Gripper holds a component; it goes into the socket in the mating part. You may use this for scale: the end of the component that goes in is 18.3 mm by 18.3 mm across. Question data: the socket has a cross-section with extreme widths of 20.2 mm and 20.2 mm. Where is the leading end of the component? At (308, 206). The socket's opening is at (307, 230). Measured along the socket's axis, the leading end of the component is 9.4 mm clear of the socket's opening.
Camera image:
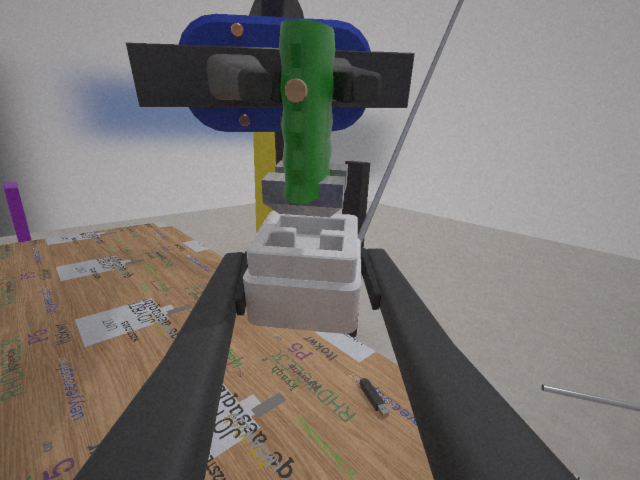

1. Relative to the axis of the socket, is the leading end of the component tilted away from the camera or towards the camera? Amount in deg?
0°
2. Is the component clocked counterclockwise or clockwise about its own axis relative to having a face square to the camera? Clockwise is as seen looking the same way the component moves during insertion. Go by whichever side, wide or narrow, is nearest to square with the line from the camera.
clockwise
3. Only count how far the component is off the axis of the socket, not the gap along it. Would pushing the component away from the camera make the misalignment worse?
No
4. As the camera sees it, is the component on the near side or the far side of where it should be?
the near side
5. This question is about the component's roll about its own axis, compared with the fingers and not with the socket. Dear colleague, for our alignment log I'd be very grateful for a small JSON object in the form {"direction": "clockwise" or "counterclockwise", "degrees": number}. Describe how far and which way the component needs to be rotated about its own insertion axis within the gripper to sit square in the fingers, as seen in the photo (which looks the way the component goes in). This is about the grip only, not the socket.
{"direction": "counterclockwise", "degrees": 18}
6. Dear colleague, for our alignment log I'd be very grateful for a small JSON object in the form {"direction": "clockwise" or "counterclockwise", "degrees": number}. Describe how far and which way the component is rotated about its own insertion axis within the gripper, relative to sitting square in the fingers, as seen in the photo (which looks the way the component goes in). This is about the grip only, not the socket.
{"direction": "clockwise", "degrees": 18}
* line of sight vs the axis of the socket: 64°
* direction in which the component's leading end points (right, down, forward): [-0.02, 0.89, 0.46]
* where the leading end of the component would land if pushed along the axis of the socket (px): (308, 238)
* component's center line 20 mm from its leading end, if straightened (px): (308, 124)
